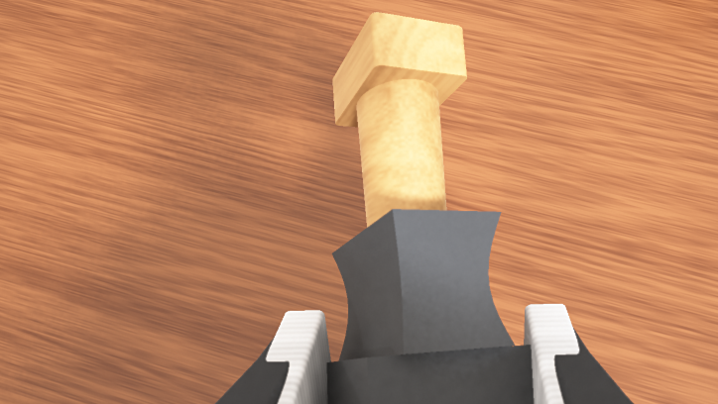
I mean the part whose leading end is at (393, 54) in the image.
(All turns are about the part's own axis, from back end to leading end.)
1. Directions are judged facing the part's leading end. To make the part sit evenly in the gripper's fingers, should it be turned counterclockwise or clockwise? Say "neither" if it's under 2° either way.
Clockwise
